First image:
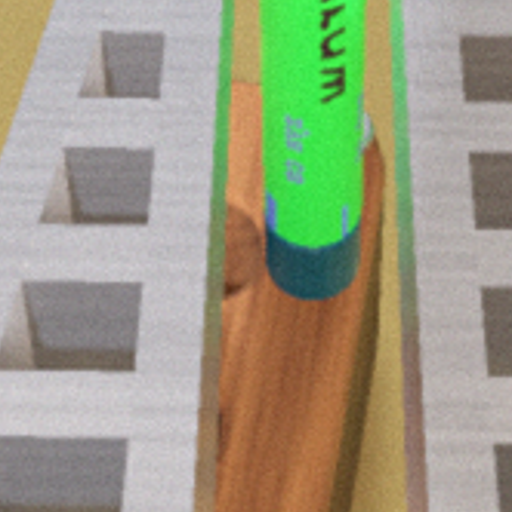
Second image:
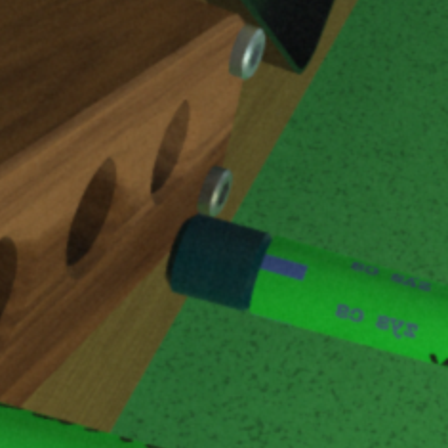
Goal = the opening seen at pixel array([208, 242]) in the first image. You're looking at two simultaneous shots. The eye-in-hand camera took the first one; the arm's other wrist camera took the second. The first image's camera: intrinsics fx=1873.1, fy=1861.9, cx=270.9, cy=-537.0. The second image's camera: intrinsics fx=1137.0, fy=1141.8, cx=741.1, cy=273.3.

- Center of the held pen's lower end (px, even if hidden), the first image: (312, 263)
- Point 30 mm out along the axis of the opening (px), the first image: (199, 70)
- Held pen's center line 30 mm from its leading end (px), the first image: (312, 74)
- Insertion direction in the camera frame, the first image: [0.01, 0.82, 0.58]
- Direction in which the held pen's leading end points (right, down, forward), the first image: [0.01, 0.85, 0.53]
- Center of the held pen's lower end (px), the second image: (178, 250)
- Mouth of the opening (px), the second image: (177, 149)
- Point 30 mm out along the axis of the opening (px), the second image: (426, 233)
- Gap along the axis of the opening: 0.30 cm
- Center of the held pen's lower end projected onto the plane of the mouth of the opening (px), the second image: (152, 241)
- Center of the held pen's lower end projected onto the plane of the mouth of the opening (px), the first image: (312, 279)
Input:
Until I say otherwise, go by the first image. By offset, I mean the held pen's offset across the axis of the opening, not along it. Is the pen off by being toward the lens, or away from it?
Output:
Toward the lens, 4.6 mm.
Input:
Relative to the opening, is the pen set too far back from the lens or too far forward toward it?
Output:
Too far forward toward the lens, 4.6 mm.
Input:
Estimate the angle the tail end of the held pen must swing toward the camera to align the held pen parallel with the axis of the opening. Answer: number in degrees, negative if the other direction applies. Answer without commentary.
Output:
3
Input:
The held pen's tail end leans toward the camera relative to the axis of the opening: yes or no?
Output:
No
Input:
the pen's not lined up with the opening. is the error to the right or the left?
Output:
to the right
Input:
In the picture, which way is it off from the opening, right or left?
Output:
right
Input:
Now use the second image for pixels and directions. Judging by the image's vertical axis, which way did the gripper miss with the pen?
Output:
Down
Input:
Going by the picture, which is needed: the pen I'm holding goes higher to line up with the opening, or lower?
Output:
higher
